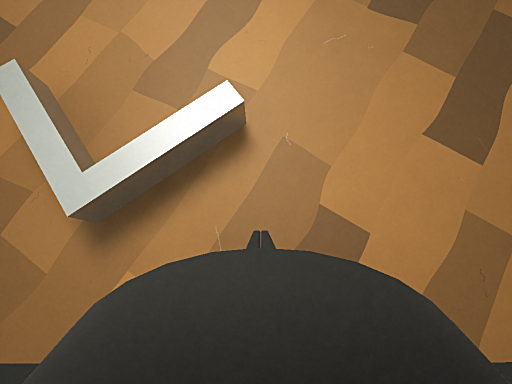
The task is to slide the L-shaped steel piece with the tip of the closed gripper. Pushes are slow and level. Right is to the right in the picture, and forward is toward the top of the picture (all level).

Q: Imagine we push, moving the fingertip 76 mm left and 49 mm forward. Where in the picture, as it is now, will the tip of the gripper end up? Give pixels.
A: (108, 143)

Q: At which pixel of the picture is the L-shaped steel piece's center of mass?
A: (110, 142)

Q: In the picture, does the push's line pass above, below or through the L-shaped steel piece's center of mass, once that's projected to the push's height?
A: Through it

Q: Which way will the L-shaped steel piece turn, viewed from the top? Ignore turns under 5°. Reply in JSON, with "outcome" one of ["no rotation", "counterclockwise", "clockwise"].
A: {"outcome": "no rotation"}

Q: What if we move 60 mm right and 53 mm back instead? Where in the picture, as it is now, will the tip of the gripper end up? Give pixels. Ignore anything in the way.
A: (415, 380)
